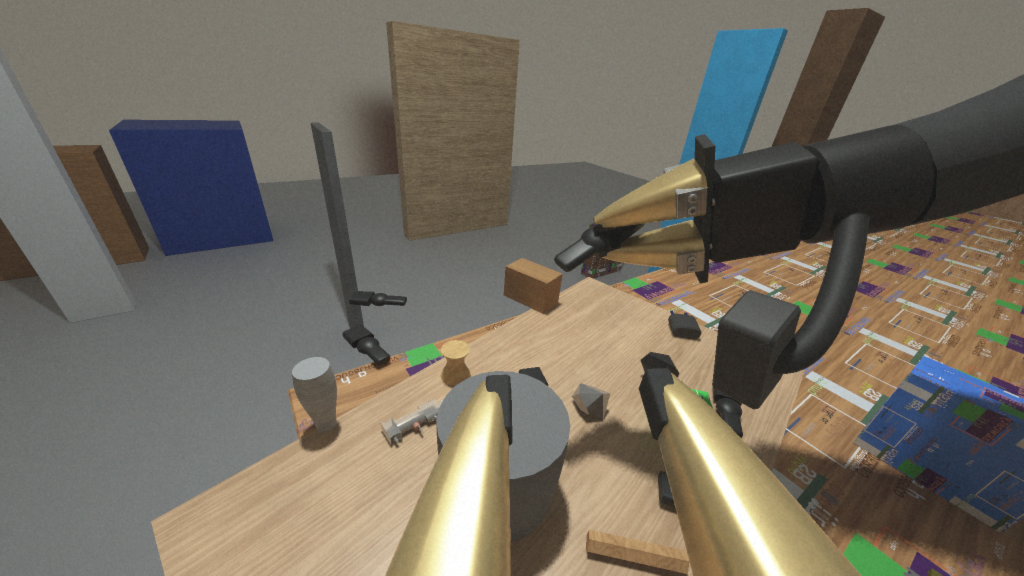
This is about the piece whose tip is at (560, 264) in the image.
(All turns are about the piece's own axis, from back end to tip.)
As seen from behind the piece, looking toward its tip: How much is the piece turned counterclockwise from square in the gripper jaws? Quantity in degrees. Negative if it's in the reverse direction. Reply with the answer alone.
13
